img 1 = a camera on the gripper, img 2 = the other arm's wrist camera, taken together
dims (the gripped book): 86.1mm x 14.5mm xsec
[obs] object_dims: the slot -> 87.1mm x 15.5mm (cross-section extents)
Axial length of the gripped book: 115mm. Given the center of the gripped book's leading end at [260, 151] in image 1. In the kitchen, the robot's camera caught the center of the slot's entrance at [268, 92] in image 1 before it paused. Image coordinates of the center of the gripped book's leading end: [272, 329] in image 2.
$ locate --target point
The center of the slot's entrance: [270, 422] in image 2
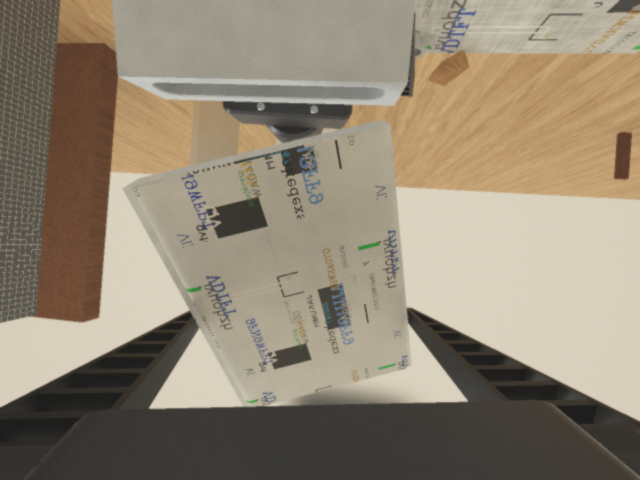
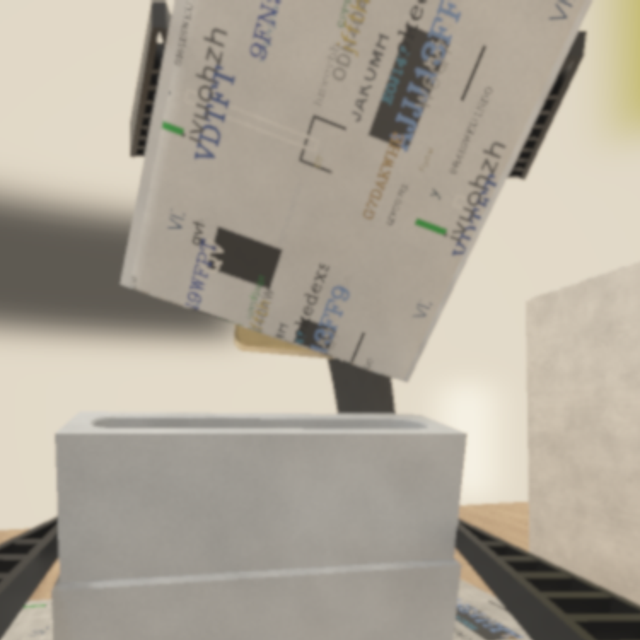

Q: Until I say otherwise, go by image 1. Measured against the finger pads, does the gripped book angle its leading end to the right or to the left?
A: left

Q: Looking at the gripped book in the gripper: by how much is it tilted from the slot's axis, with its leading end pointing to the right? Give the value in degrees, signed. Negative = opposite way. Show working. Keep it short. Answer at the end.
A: Leading end at [260, 151]
50 mm back along its center line: [297, 274]
If it were straight, that would be at [259, 295]
The difference has a component of 39.2 px to the right
At about 2.62 px/mm, that's 39.2 / 2.62 = 15.0 mm
Its rear end leans asin(15.0 / 50) = 17° that way, so its leading end points to the left
So: -17

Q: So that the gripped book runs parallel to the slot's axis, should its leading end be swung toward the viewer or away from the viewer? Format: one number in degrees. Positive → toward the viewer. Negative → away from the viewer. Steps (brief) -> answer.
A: If it were straight, the gripped book would be seen about 84° from end-on
It's seen about 99° from end-on
Its rear end leans 99 - 84 = 15° away from the viewer, so its leading end points toward the viewer
So: -15

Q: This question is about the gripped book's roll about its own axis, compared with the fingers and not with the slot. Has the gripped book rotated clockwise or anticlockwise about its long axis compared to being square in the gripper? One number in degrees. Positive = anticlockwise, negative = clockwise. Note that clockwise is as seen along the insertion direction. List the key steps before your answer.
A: Across its leading end, its midline runs from [132, 182] to [385, 121]
Square in the fingers, that would run from [136, 180] to [387, 122]
So it's rolled about 4° clockwise
So: -4

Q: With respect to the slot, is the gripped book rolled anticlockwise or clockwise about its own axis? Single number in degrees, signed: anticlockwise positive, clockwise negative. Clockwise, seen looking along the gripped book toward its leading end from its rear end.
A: -11

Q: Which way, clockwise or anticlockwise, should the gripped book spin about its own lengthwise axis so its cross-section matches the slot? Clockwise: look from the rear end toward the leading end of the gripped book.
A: anticlockwise

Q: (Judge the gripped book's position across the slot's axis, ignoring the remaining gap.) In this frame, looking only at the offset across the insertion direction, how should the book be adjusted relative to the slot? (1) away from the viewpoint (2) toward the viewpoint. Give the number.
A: 1

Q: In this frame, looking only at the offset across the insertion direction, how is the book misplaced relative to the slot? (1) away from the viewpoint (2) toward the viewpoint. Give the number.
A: 2
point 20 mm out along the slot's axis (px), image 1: [267, 147]
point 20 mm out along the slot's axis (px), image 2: [273, 345]
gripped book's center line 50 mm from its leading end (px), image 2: [333, 146]
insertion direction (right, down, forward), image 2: [-0.05, 0.98, 0.17]
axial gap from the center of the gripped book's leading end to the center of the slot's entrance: 23.8 mm
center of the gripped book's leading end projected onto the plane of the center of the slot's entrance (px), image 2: [268, 409]
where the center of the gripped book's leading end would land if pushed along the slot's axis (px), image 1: [261, 73]

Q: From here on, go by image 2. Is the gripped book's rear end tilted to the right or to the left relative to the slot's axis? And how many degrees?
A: right, 16 deg

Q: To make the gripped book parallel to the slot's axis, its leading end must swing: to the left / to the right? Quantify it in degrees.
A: right, 16 deg
